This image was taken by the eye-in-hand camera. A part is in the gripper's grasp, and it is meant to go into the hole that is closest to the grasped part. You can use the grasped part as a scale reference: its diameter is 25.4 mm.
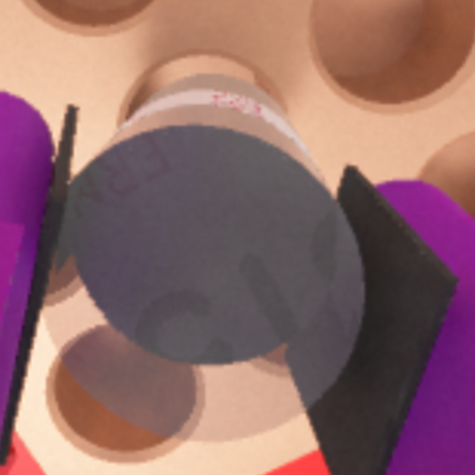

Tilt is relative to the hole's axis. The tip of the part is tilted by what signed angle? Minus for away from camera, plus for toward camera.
-9°

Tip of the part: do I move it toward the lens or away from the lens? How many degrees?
Toward the lens, 9°

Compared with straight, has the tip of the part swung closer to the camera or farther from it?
farther

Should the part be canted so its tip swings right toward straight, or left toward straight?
Left
